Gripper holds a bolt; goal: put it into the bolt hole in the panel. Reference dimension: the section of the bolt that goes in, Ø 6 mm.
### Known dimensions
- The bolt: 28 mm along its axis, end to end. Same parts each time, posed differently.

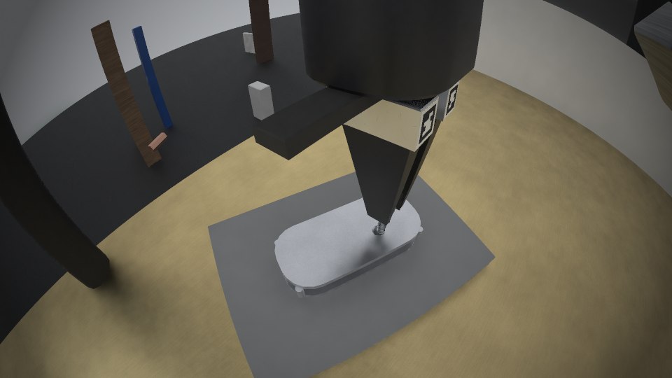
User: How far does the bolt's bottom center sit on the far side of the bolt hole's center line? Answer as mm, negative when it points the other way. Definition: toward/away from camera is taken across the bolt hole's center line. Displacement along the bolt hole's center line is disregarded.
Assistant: -1

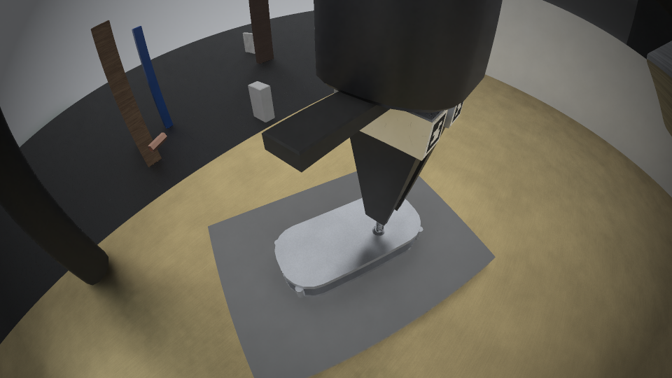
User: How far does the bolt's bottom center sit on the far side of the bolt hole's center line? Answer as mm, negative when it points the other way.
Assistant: 0
